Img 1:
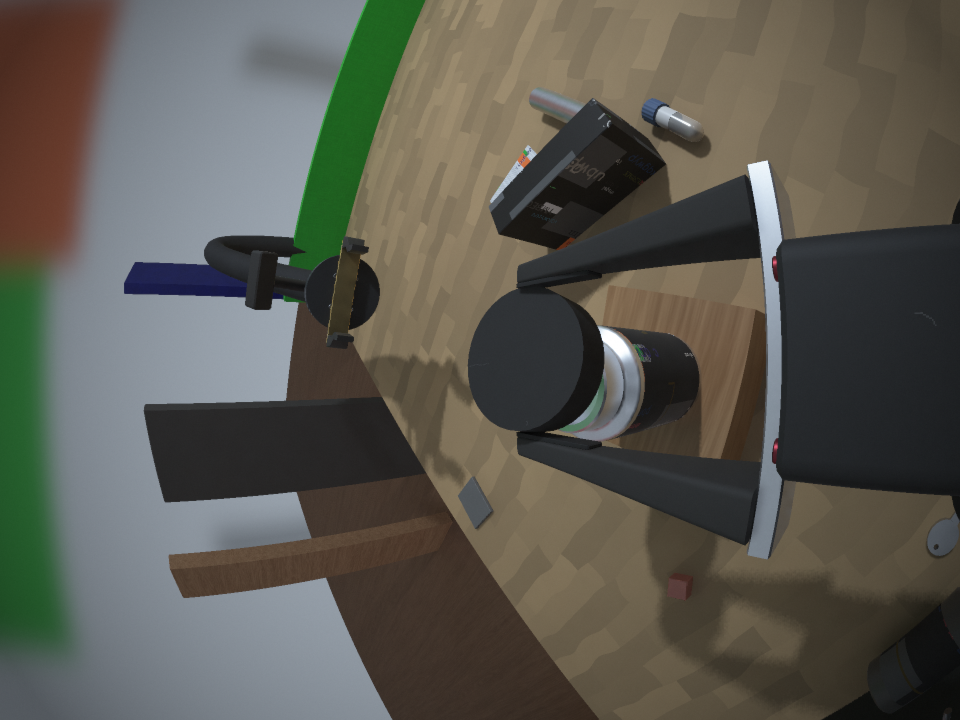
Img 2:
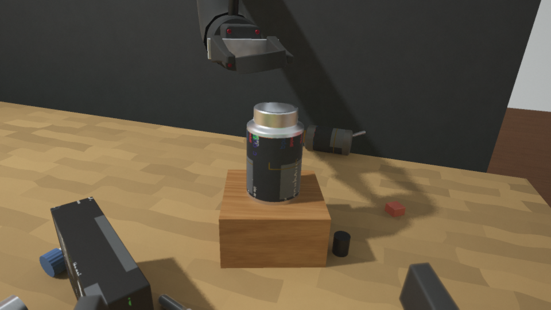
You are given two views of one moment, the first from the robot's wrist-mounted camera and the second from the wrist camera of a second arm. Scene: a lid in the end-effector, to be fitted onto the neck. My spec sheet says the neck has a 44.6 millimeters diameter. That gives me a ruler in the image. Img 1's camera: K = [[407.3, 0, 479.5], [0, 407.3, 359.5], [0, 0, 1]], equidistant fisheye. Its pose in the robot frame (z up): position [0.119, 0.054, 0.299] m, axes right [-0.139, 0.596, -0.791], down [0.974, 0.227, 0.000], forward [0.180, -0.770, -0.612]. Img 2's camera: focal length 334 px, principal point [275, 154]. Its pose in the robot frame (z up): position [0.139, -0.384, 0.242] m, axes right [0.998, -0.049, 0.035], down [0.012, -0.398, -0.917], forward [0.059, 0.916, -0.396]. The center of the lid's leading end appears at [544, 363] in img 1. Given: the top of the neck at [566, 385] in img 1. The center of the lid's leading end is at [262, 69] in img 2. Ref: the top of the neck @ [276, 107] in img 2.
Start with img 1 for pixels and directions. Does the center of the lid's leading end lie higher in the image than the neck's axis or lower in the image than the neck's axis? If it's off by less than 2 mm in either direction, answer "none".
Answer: higher

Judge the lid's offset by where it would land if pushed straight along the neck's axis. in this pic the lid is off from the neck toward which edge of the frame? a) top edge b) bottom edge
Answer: a

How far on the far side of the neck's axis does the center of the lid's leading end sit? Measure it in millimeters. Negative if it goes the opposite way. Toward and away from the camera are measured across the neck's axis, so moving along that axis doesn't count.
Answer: -18.1

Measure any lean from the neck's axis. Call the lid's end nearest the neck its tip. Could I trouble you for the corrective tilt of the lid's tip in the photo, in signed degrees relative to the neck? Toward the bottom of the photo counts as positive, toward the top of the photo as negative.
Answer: -9°

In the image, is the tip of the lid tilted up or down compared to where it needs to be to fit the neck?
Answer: down

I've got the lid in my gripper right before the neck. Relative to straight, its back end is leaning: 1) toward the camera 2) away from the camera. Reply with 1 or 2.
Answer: 1

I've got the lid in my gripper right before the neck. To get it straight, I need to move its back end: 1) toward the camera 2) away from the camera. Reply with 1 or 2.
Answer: 2
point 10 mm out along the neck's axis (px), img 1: [552, 386]
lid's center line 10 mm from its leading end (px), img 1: [527, 359]
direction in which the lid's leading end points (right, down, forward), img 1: [0.69, 0.16, 0.70]
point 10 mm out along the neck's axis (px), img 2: [276, 97]
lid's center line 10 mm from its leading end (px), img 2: [260, 59]
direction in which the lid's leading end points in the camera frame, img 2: [0.15, 0.94, 0.32]
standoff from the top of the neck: 33.9 mm
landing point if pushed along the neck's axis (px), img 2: [261, 103]
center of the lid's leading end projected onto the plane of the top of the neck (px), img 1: [597, 363]
